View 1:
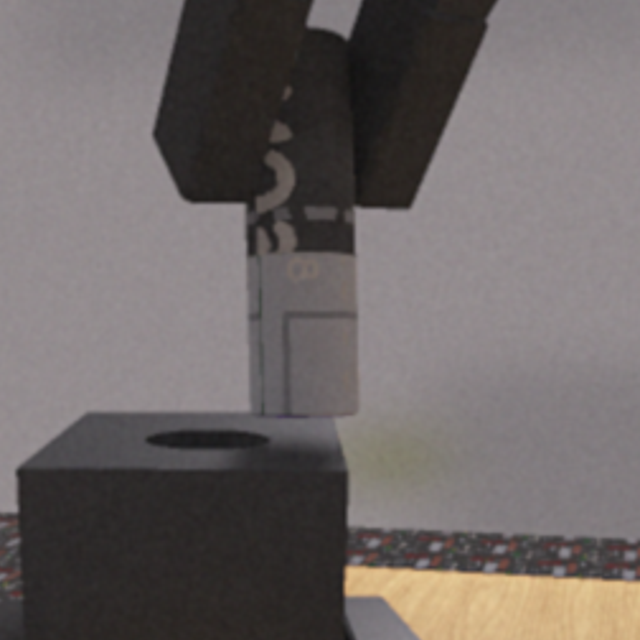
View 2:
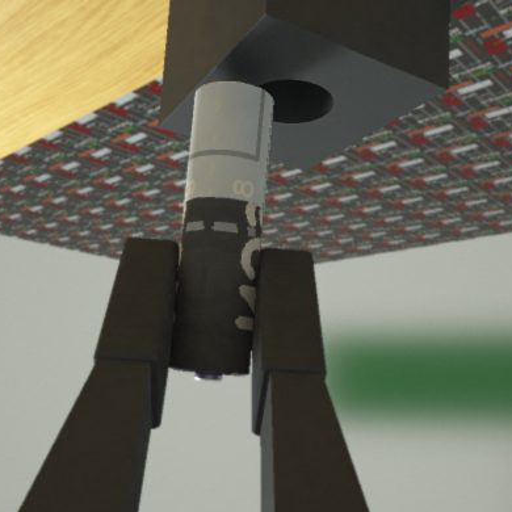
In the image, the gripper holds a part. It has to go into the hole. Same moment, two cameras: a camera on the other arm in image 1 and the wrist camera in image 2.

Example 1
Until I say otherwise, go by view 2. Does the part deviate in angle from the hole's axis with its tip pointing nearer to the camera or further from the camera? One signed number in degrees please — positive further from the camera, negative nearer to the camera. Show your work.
If it were straight, the part would be seen about 61° from end-on
It's seen about 67° from end-on
Its rear end leans 67 - 61 = 6° further from the camera, so its tip points nearer to the camera
Answer: -6
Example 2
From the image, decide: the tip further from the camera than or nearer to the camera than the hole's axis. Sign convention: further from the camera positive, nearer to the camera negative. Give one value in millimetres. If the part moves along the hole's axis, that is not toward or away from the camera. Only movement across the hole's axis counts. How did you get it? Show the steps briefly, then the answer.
View 2: tip at (234,97), hole at (290,102)
View 1: tip at (304,415), hole at (207,439)
Let g be the gap along the axis, d the offset away from view 2's camera, and s the offset to the right in view 2
s ≈ -10.5 mm
In view 2 it looks -0.7 mm out along the axis: 0.88 g + 0.48 d + 0.02 s = -0.7
In view 1 it looks 12.6 mm across the axis (right is positive): -0.41 d - 0.91 s = 12.6
Solving: g = 3.5 mm, d = -7.4 mm
Answer: -7.4
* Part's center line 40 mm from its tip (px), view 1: (296,112)
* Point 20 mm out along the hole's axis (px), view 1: (206,287)
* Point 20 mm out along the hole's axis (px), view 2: (284,201)
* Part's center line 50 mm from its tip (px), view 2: (209,372)
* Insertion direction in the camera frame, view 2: [0.07, -0.98, 0.17]
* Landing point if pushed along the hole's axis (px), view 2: (235,79)
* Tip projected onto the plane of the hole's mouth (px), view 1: (304,442)
